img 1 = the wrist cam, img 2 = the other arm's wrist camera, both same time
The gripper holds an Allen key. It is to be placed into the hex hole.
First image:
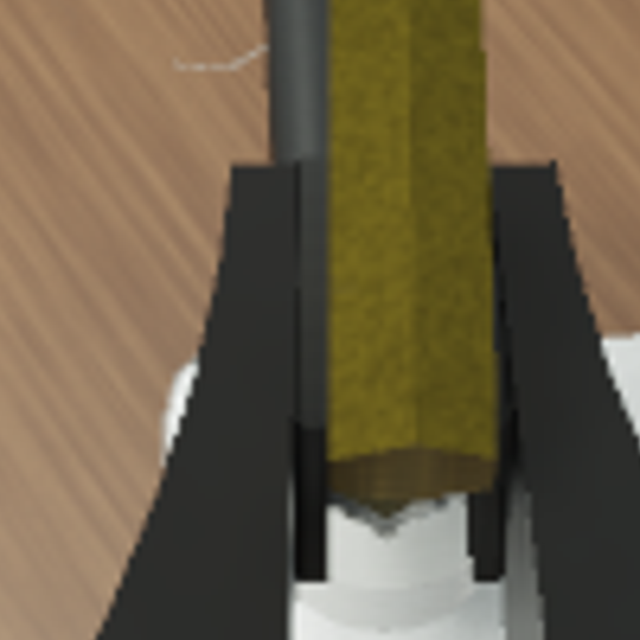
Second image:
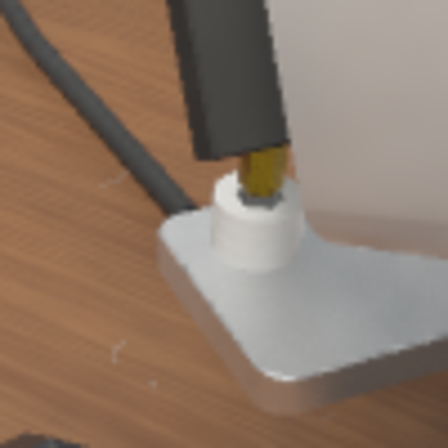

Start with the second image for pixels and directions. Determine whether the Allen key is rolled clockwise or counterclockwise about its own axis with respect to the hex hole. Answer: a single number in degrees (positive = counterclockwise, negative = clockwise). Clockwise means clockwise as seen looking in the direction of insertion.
0

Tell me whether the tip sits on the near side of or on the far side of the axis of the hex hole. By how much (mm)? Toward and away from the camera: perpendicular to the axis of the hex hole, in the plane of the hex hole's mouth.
0.0 mm

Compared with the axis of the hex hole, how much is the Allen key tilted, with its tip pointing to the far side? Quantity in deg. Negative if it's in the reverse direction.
0
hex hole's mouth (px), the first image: (385, 470)
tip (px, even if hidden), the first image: (385, 462)
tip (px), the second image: (260, 187)
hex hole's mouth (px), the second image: (259, 195)
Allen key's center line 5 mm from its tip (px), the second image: (262, 164)
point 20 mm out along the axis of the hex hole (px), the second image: (268, 102)
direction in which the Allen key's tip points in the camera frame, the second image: [-0.03, 0.81, 0.59]
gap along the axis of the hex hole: 1.9 mm
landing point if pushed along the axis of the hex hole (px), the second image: (259, 195)
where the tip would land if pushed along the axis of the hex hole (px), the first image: (385, 471)
